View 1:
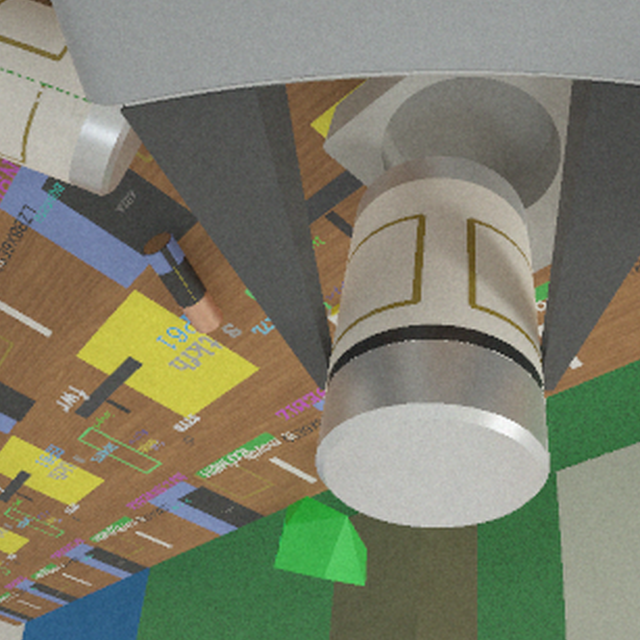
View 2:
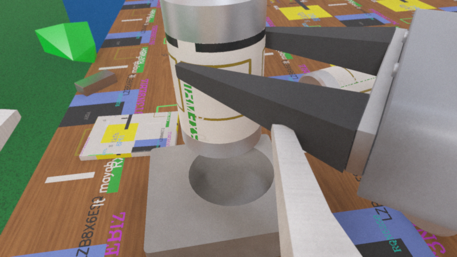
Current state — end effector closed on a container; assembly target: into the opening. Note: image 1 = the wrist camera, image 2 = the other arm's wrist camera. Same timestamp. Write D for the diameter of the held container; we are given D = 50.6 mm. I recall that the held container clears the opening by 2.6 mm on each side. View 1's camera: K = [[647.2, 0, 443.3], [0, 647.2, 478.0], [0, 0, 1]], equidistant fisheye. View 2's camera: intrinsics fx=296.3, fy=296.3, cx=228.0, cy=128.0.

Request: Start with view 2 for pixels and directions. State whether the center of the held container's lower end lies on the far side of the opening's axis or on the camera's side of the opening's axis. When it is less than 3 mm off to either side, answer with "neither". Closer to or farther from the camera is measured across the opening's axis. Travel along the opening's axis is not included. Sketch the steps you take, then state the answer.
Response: View 2: leading end at (222, 133), opening at (231, 171)
View 1: leading end at (441, 222), opening at (471, 155)
Let g be the gap along the axis, d the offset away from view 2's camera, and s the offset to the right in view 2
s ≈ -4.8 mm
In view 2 it looks 24.4 mm out along the axis: 0.69 g + 0.72 d + 0.01 s = 24.4
In view 1 it looks -9.5 mm across the axis (right is positive): -0.86 d - 0.51 s = -9.5
Solving: g = 20.9 mm, d = 13.9 mm
Final answer: far side
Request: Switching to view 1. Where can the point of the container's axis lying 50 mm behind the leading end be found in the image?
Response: (436, 345)
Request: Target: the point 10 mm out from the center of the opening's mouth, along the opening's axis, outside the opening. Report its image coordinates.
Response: (471, 172)
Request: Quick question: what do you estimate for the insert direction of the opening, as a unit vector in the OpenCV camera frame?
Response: [0.02, -0.87, 0.50]
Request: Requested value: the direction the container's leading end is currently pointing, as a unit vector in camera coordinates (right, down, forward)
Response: [0.02, -0.87, 0.50]
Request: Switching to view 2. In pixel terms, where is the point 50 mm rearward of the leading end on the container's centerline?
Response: (217, 62)
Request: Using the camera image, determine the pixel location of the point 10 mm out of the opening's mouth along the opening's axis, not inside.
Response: (230, 160)
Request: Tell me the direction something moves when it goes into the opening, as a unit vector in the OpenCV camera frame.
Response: [0.03, 0.79, 0.61]
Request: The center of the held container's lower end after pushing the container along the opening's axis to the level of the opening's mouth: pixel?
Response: (223, 157)
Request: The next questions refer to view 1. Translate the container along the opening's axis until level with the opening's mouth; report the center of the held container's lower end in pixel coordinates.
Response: (442, 184)
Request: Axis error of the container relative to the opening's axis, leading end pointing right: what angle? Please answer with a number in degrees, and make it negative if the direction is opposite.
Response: 0
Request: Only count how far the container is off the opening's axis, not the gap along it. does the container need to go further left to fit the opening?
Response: no
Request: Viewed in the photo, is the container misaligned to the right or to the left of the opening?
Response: Left
